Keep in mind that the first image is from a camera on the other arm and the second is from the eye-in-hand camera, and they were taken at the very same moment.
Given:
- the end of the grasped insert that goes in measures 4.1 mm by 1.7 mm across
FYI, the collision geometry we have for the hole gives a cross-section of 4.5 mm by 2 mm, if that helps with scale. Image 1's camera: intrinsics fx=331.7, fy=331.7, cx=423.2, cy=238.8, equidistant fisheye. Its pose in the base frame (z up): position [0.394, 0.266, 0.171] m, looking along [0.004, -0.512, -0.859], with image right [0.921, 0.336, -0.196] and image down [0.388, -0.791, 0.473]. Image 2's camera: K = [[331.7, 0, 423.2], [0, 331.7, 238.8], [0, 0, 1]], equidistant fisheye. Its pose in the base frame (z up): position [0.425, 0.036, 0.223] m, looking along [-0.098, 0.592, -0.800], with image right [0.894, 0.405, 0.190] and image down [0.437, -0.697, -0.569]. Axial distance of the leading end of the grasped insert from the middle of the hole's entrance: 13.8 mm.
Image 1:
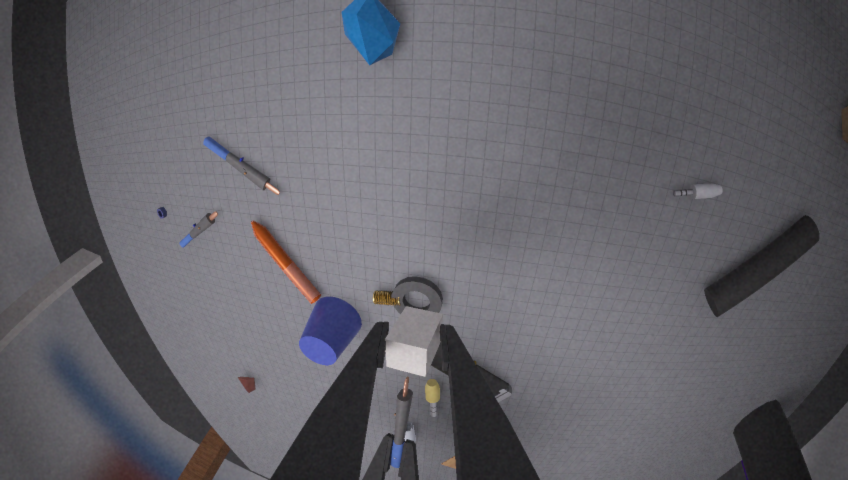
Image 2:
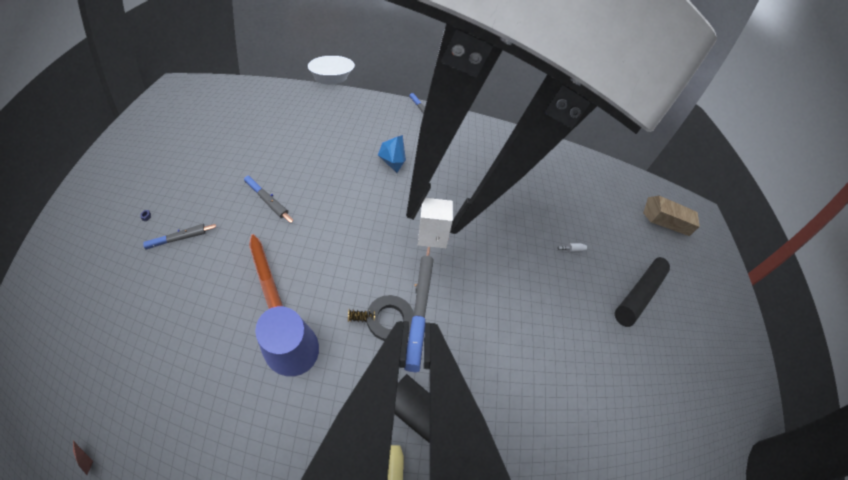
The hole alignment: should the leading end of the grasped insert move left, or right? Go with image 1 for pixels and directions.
Right
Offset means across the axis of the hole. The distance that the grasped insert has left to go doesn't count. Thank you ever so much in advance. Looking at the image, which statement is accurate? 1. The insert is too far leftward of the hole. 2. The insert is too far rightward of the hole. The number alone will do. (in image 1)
1
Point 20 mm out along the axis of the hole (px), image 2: [436, 266]
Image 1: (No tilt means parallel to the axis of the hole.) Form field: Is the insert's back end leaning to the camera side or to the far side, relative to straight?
The back end leans 7.6° to the camera side.
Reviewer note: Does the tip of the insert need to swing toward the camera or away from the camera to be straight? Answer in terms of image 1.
The tip needs to swing 7.6° toward the camera.
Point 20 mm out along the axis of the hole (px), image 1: [422, 378]
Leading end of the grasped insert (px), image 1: [407, 377]
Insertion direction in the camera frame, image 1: [0.02, -0.91, -0.41]
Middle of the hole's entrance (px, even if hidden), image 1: [423, 349]
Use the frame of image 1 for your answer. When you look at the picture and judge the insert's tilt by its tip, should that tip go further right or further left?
The tip should go further left.
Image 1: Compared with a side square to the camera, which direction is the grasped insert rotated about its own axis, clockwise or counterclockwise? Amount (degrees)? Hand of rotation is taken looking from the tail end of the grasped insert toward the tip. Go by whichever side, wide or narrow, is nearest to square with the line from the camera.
Unclear from this view: somewhere between 13.0 degrees counterclockwise and 51.0 degrees counterclockwise. I'd look again from closer, or from another side.
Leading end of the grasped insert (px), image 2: [428, 247]
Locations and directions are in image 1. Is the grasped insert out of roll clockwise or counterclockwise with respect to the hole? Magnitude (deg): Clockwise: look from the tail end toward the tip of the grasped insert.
Can't tell exactly from this view: probably between 30.0 degrees clockwise and 8.0 degrees counterclockwise. A closer look or another angle would help.
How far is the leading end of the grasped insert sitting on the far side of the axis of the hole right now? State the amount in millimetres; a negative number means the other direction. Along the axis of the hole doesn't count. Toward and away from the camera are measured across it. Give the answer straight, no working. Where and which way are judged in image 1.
-5
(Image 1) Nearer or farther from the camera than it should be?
nearer
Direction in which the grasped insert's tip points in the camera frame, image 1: [0.12, -0.95, -0.28]
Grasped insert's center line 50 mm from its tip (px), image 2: [418, 324]
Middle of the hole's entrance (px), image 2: [437, 238]
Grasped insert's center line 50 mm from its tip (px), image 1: [399, 442]
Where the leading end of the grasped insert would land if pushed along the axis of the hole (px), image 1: [407, 357]
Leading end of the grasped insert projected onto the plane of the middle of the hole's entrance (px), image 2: [430, 229]
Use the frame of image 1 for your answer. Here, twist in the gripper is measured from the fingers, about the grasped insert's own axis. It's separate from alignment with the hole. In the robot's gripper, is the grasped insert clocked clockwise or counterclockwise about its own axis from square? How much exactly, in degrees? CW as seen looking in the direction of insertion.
Hard to tell from this view: probably between 21.0 degrees clockwise and 17.0 degrees counterclockwise. A closer look or another angle would help.
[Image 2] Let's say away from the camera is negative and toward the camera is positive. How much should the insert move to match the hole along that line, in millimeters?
-8 mm
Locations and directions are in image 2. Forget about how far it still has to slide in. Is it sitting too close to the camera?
Yes
